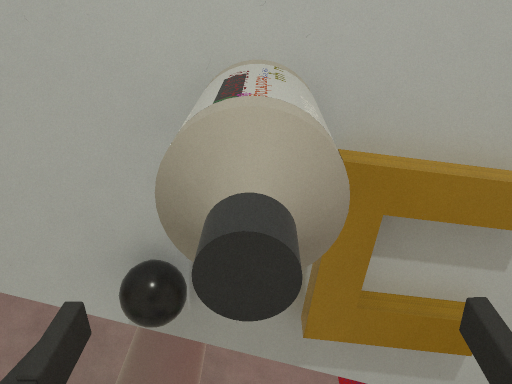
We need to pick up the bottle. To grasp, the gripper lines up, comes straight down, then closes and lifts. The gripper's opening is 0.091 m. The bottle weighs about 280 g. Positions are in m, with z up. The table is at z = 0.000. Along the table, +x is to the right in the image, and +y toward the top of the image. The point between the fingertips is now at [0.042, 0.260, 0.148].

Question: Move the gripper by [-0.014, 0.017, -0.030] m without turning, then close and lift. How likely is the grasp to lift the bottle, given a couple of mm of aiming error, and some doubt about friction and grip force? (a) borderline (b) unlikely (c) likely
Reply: a
